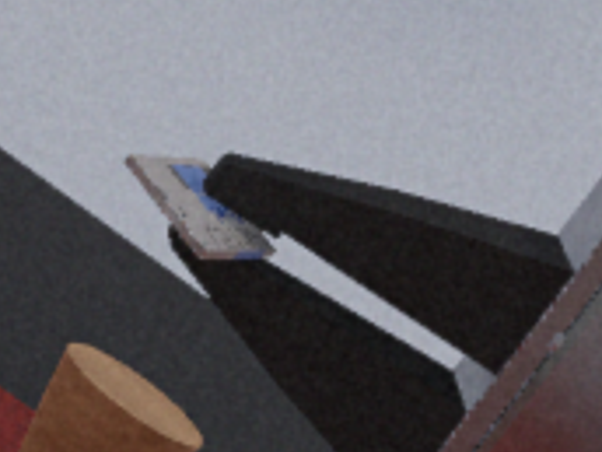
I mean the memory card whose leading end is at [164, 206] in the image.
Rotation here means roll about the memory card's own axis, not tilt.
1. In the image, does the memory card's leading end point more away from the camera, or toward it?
Toward
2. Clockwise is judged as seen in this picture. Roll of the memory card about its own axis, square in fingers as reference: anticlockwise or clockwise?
Clockwise
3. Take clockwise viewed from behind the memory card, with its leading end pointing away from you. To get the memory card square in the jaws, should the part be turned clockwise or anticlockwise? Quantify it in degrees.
Clockwise, 9.8 degrees
